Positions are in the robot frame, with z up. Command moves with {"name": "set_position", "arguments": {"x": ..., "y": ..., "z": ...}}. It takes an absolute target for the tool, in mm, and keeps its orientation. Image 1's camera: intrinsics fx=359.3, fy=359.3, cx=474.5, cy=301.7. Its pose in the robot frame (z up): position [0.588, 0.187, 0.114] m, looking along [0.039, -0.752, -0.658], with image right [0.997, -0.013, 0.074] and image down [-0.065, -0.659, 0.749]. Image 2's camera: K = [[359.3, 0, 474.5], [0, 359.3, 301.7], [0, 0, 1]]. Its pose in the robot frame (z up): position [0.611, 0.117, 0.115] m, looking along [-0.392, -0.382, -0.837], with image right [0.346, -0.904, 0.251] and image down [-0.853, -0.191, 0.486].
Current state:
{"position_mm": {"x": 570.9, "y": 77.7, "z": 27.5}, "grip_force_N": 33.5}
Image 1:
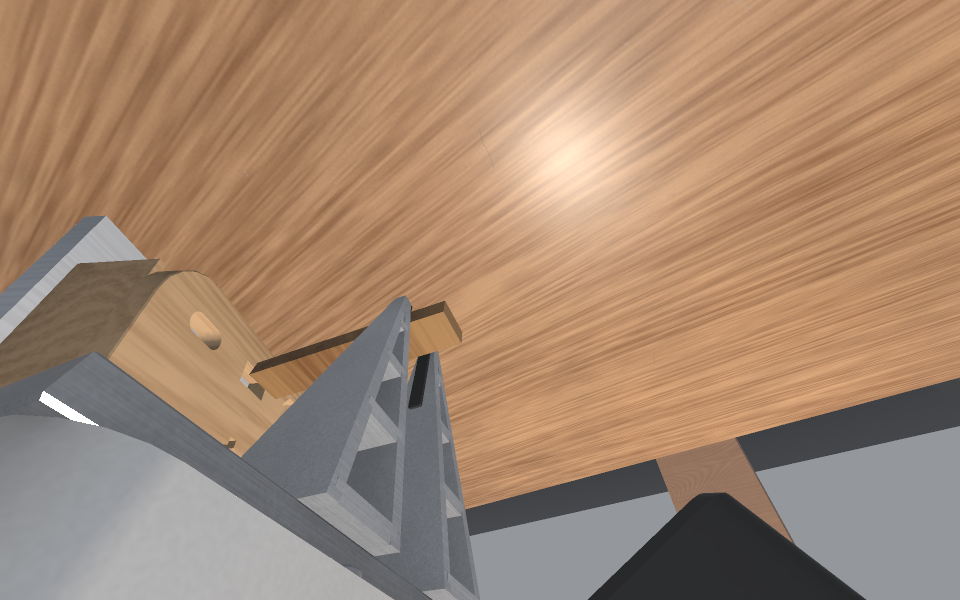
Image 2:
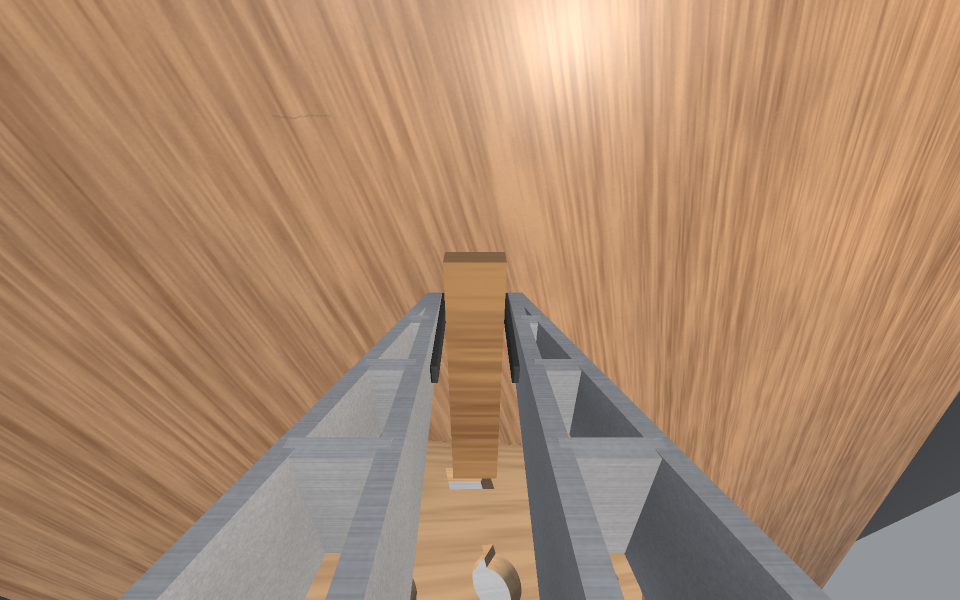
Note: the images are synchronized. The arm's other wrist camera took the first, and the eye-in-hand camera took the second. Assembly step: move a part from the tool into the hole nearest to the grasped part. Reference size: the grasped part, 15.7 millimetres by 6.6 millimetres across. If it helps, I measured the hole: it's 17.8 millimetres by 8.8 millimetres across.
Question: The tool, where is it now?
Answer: {"x": 570.9, "y": 77.7, "z": 27.5}
